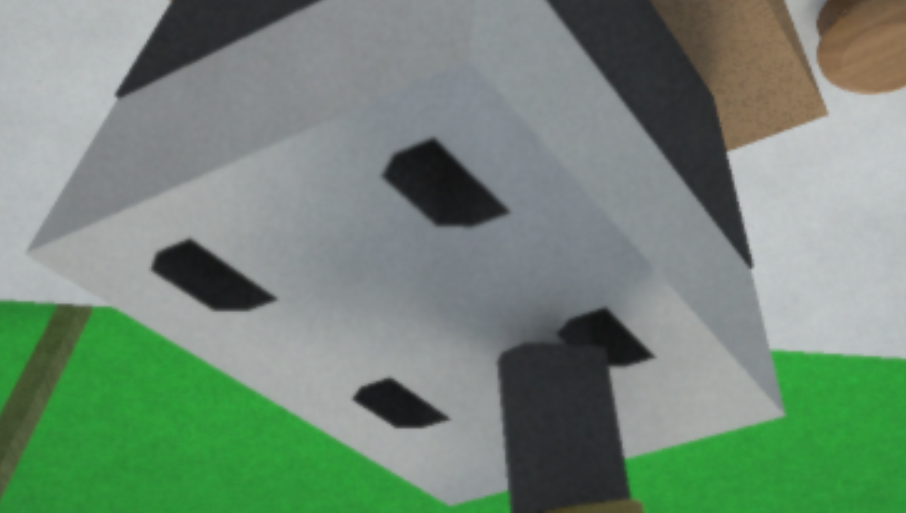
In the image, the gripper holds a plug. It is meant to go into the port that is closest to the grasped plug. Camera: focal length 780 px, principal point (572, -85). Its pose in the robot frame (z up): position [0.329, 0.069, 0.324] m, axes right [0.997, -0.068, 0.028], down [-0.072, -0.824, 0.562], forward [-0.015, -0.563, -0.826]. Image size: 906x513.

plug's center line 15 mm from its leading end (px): (562, 484)
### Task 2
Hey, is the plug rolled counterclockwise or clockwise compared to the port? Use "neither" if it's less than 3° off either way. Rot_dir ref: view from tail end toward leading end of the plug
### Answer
counterclockwise
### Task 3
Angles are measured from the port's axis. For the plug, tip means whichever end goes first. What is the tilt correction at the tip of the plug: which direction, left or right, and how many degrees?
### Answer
Right, 7°
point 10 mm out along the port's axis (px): (607, 419)
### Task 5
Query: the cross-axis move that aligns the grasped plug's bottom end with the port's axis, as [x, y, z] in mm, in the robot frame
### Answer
[7.9, -2.7, 0.0]
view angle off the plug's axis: 79°
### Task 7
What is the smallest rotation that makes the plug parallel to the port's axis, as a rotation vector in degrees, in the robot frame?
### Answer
[-16, -7, 0]
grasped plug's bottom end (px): (545, 352)
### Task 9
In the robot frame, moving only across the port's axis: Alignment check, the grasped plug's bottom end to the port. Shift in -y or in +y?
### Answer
-y
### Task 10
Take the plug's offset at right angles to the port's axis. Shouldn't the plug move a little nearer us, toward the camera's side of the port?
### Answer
No
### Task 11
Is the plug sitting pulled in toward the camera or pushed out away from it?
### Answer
Pulled in toward the camera, 2.3 mm.
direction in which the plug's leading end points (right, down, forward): [-0.16, -0.75, 0.64]
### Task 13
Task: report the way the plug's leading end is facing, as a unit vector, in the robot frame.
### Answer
[-0.12, 0.27, -0.96]
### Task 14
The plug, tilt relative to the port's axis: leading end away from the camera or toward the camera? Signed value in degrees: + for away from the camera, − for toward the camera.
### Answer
-15
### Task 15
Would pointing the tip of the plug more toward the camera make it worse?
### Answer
Yes
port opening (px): (603, 342)
